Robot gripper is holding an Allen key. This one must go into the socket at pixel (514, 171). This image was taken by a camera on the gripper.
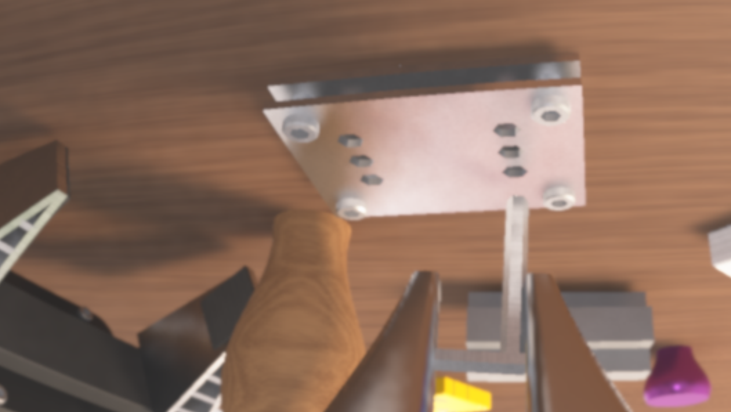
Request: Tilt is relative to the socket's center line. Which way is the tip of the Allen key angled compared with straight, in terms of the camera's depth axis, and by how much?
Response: Away from the camera, 15°

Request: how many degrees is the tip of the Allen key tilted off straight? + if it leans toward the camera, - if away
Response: -15°

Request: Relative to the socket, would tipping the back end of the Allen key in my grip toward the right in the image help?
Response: Yes

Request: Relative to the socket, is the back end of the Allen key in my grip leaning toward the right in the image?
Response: No

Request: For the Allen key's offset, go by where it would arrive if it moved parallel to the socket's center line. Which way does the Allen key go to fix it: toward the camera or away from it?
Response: Toward the camera, 5.2 mm.

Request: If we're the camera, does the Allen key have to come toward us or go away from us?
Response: toward us
